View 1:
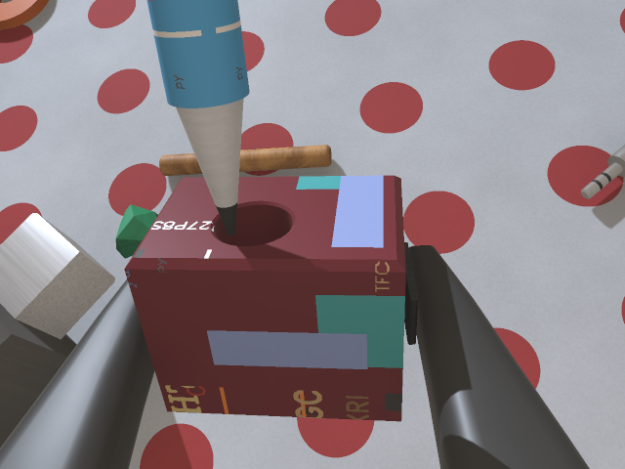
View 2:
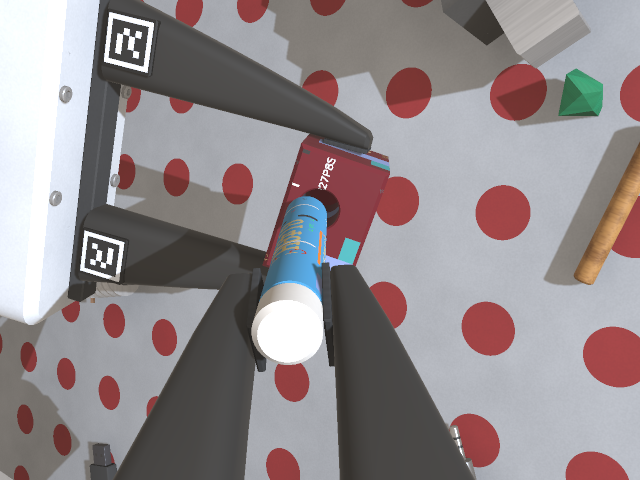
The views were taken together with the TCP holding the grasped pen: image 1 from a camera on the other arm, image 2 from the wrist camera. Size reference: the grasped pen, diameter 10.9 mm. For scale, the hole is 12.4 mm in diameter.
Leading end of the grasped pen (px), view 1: (231, 234)
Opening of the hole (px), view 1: (253, 222)
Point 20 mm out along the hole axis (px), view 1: (235, 97)
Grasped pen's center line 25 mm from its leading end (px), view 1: (203, 65)
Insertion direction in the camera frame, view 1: [0.06, 0.84, 0.54]
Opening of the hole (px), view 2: (318, 209)
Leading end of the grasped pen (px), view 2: (309, 197)
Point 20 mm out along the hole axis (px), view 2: (310, 228)
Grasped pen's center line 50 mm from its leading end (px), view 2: (300, 252)
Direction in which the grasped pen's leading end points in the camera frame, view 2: [0.02, -0.30, 0.95]
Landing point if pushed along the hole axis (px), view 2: (309, 197)
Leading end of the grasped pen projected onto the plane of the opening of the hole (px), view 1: (231, 234)

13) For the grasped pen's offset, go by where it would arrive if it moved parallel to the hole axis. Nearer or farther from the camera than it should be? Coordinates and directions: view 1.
nearer

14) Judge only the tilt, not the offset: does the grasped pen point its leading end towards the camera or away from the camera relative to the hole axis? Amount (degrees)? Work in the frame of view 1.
Towards, 4 degrees

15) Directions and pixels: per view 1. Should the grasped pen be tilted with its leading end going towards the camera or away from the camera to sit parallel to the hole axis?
Away

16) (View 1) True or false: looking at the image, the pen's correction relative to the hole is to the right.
True

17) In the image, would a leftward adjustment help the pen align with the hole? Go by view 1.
No

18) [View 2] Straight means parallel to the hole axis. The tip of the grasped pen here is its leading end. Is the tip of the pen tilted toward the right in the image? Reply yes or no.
no

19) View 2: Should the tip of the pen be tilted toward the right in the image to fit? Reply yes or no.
yes
